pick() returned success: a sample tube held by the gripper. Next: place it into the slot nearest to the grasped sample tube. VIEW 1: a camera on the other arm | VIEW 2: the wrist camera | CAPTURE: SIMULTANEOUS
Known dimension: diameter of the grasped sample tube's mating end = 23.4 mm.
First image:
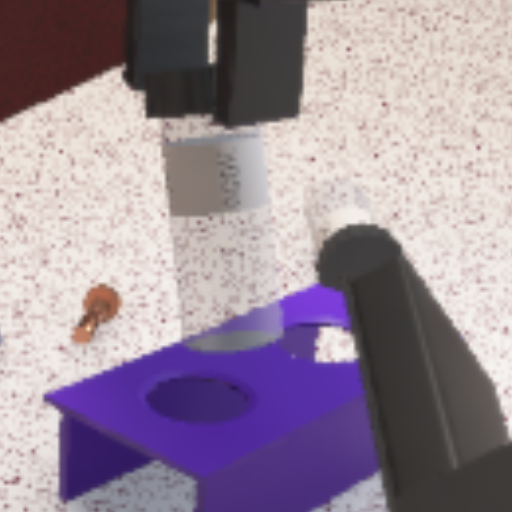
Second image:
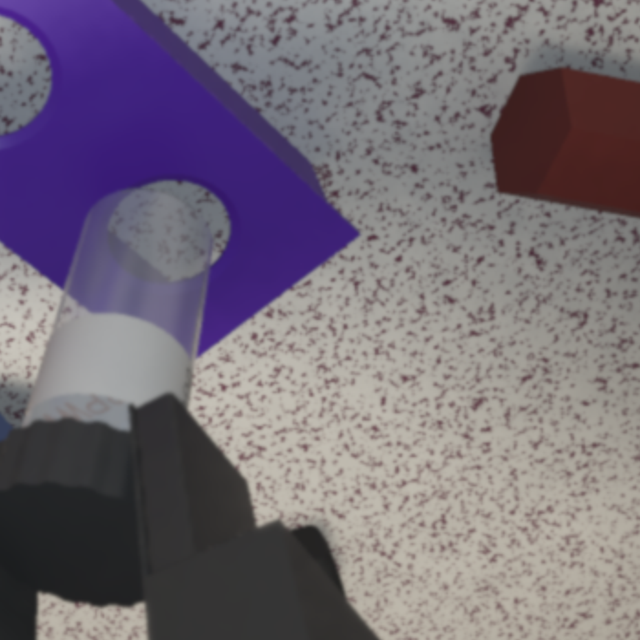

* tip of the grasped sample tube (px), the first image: [233, 341]
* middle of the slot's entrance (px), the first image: [197, 395]
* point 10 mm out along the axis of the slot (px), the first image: [200, 357]
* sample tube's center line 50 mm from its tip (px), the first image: [211, 128]
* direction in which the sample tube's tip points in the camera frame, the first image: [0.11, 0.99, 0.05]
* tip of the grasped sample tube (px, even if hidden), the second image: [148, 236]
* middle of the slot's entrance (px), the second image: [169, 236]
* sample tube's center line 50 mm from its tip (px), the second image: [96, 461]
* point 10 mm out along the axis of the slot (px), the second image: [174, 265]
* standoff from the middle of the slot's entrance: 11.8 mm
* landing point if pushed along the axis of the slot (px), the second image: [143, 203]
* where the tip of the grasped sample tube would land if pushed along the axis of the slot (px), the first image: [229, 386]
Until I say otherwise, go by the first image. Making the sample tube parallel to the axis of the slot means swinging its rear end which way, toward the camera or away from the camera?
toward
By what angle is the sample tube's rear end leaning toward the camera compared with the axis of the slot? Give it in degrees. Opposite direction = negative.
-11.8
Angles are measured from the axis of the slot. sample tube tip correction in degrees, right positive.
-9.6
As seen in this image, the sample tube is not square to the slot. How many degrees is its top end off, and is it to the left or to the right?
9.6 degrees, to the left
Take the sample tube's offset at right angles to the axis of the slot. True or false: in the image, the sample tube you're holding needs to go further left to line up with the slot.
True
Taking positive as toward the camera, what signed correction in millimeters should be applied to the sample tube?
+5.8 mm
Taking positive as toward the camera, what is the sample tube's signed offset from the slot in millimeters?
-5.8 mm
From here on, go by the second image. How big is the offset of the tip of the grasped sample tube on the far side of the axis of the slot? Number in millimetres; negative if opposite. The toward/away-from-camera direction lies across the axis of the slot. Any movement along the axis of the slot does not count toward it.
-8.5
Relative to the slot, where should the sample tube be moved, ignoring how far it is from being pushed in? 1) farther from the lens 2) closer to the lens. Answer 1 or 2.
1
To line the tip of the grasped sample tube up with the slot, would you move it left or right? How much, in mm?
right, 3.8 mm
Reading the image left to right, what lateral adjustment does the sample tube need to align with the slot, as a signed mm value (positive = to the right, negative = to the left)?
+3.8 mm
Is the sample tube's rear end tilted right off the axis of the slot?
no
